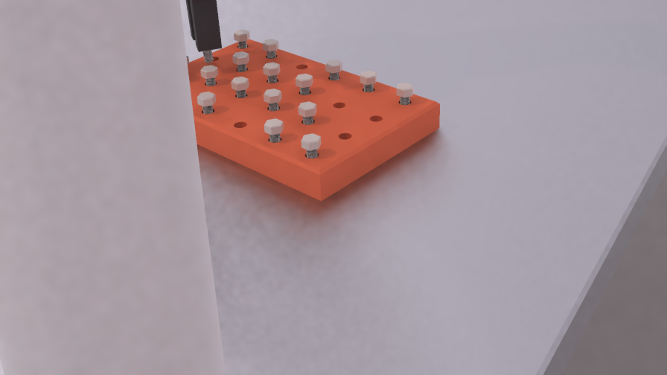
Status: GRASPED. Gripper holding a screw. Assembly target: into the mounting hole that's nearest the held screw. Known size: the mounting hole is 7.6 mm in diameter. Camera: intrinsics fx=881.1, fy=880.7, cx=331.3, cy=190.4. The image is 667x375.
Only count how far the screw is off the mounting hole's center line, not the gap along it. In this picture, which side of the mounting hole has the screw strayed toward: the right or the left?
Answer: It has strayed toward the left.

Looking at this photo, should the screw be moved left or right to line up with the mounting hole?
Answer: It should be moved right.

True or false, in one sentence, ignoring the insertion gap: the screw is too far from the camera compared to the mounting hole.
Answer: False, it is not too far from the camera.

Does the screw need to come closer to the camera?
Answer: No.

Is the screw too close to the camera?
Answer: Yes.
